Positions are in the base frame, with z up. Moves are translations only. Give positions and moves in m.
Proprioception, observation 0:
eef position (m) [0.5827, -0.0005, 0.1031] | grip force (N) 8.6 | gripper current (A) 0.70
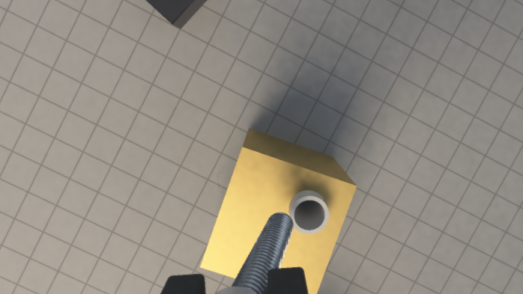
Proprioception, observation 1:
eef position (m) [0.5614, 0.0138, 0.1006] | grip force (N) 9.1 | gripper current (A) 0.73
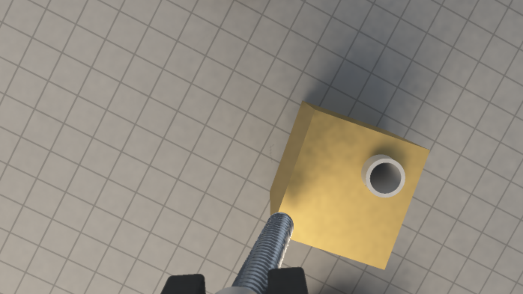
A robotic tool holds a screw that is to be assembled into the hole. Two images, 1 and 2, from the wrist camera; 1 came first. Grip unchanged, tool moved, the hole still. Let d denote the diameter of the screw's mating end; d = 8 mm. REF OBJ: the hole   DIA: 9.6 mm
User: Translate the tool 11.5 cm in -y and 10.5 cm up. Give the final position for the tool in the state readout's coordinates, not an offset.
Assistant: [0.5614, -0.1012, 0.2056]
